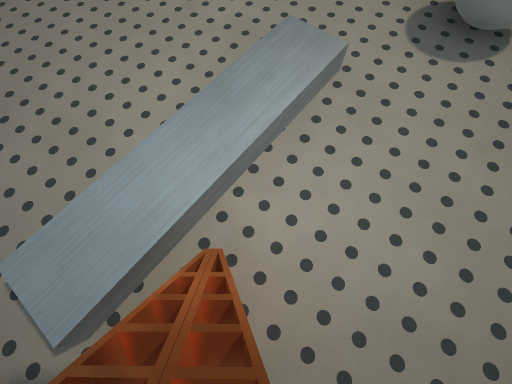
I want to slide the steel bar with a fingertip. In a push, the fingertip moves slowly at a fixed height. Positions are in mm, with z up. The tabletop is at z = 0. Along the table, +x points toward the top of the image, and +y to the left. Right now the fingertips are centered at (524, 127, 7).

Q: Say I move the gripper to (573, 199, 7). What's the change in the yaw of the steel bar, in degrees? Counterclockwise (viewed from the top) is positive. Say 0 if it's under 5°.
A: -34

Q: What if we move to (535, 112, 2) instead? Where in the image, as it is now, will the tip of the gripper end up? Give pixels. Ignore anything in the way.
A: (248, 237)

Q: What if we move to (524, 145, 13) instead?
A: (171, 259)

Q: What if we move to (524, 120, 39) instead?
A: (216, 249)
